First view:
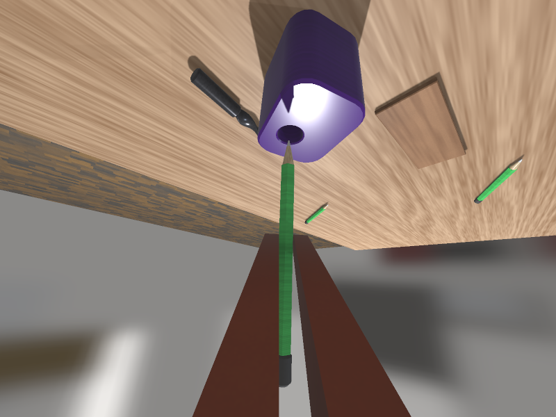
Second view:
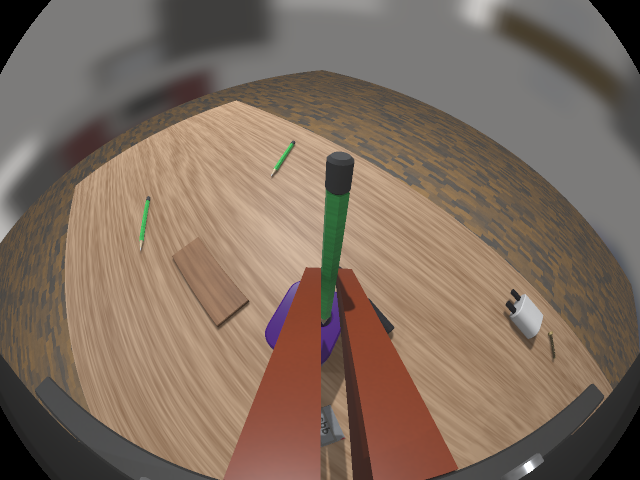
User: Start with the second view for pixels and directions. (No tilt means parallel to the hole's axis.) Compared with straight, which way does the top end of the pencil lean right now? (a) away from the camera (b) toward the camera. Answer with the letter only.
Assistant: a
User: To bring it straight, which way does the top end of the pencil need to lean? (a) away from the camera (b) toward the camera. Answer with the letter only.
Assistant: b
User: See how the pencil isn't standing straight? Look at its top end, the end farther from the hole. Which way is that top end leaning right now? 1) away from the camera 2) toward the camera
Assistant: 1
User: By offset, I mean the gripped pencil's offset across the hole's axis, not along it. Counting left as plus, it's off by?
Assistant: -2.2 mm
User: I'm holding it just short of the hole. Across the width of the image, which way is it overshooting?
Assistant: To the right.
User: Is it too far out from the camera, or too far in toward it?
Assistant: Too far in toward the camera, 7.7 mm.
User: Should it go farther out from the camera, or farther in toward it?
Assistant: Farther out from the camera, 7.7 mm.
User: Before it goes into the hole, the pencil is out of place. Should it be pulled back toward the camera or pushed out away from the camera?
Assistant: Pushed out
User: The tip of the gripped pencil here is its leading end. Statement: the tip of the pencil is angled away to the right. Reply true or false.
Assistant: true
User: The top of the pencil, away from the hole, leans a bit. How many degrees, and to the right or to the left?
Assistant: 3° to the left
